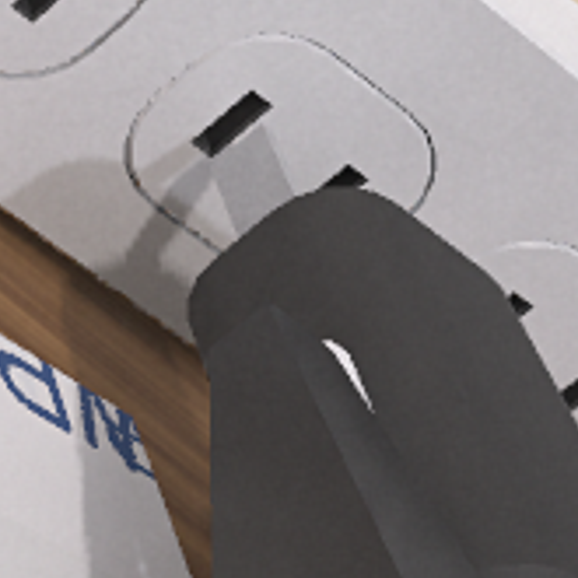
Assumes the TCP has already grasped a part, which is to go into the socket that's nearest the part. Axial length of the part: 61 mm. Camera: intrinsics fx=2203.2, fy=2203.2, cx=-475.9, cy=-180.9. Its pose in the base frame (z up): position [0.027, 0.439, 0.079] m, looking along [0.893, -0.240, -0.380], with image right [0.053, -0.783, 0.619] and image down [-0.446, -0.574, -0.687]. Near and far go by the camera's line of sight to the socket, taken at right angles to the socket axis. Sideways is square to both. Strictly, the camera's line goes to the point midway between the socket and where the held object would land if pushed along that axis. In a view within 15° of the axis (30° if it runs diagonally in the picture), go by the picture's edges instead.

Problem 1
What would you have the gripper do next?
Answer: It's lined up and straight, so slide it straight in.
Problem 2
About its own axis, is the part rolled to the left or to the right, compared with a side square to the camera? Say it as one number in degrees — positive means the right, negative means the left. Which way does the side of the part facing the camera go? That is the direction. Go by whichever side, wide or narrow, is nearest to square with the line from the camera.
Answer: -24.0
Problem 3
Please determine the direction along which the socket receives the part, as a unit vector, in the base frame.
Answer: [1.00, 0.01, 0.00]
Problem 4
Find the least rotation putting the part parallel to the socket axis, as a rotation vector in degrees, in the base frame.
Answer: [0, 0, -1]
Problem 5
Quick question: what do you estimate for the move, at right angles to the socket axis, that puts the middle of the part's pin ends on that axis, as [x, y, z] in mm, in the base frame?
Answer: [0.0, 0.0, 0.1]
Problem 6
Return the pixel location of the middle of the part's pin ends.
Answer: x=289, y=183
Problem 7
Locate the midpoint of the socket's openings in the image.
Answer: x=279, y=161
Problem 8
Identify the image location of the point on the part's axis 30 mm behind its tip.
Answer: x=391, y=411
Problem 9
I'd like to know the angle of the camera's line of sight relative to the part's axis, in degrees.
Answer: 39.2°
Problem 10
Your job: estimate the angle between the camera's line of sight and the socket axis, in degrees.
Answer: 38.2°
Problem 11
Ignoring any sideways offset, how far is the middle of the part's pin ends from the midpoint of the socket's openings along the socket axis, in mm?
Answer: 3 mm
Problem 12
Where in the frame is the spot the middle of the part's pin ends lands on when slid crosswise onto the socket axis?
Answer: x=289, y=183
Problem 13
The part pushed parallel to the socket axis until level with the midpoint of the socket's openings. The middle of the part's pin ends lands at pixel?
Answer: x=279, y=161
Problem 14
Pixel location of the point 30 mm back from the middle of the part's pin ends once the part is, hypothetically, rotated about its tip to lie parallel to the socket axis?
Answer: x=388, y=410
